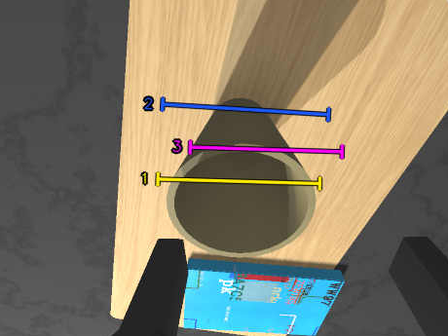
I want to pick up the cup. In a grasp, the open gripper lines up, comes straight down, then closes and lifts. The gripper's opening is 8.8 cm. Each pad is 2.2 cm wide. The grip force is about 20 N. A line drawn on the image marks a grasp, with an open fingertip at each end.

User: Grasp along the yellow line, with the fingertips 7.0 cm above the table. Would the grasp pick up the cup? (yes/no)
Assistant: yes
